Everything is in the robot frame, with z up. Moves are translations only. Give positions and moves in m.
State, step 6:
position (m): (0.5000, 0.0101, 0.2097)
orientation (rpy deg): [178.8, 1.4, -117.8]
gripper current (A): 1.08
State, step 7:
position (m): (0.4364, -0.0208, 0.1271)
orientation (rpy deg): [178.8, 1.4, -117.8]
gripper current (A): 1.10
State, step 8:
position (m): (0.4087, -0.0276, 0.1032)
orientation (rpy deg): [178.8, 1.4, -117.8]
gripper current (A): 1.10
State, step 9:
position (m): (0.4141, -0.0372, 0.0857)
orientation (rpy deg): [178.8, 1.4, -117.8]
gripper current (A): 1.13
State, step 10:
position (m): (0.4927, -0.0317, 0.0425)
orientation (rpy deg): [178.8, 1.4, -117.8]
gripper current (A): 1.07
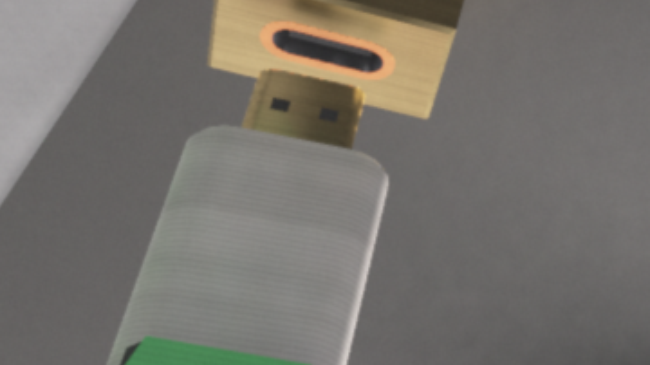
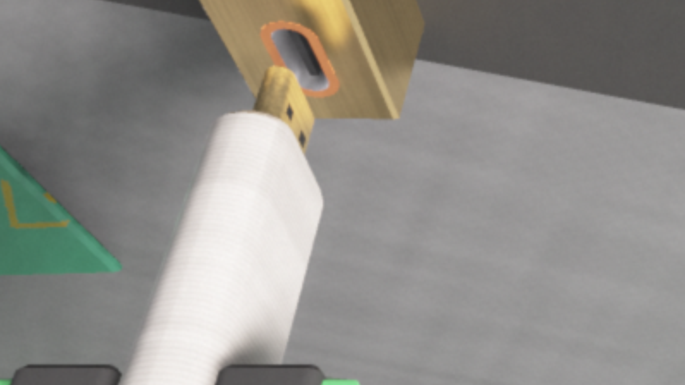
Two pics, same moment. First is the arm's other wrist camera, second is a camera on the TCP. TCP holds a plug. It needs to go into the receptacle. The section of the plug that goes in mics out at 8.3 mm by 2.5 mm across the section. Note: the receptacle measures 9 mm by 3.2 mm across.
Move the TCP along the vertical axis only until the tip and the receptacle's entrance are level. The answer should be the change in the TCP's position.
(0.0000, 0.0000, -0.0035)

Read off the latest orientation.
[178.8, 1.4, -117.8]
